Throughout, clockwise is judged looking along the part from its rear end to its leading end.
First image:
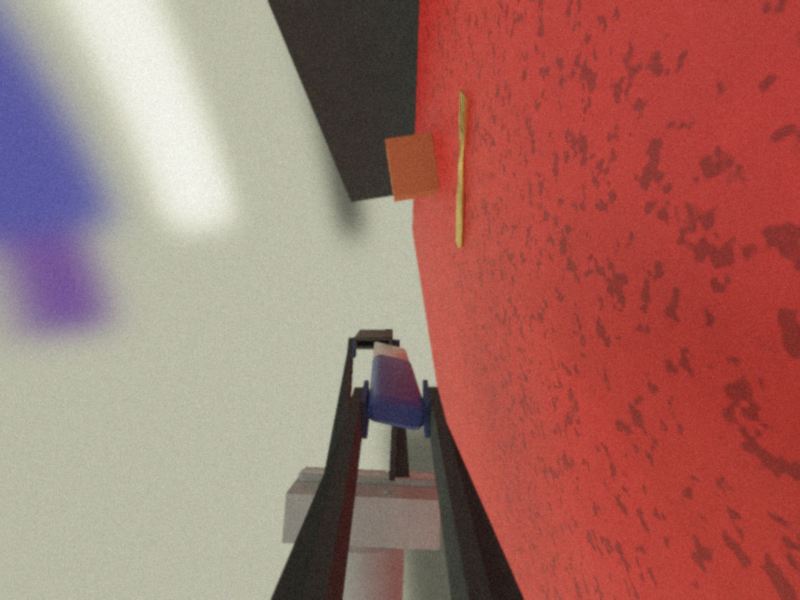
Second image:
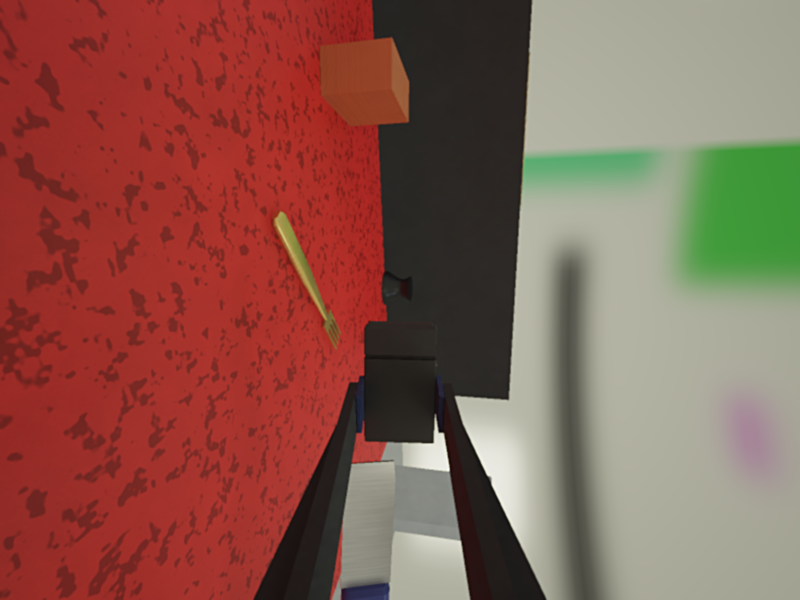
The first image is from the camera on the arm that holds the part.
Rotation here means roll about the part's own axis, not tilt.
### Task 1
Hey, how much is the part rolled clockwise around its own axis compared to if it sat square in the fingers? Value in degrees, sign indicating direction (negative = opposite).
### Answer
14.0
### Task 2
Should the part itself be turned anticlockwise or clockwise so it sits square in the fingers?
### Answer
anticlockwise
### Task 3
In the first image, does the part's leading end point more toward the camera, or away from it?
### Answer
away
